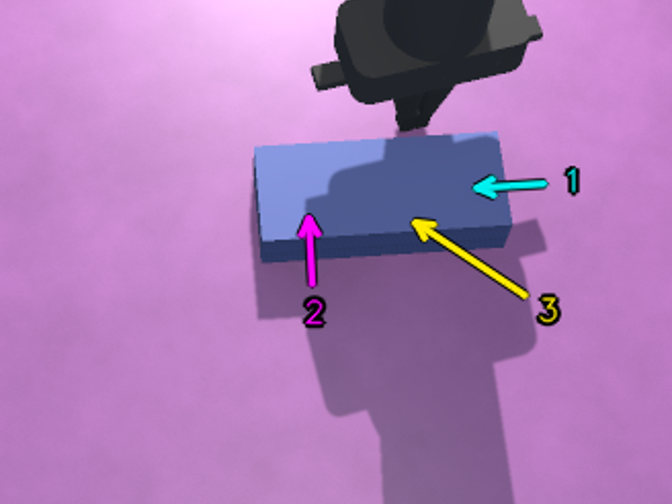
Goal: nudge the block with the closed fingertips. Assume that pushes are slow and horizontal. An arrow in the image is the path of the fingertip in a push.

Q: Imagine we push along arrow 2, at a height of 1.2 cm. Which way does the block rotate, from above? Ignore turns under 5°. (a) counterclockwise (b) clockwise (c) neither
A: b
